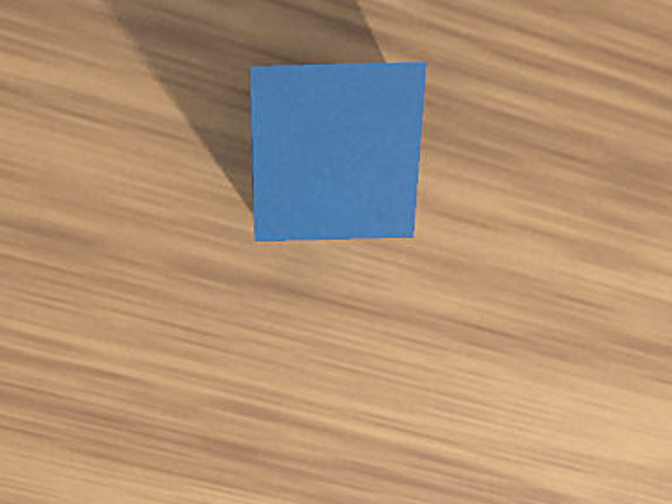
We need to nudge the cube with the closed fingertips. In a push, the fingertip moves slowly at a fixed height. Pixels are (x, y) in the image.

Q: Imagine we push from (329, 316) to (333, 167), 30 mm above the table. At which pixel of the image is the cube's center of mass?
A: (326, 150)

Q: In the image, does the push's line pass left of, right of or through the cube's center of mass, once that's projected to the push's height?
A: Through it

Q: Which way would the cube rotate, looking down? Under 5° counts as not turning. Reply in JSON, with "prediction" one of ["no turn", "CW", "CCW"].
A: {"prediction": "no turn"}
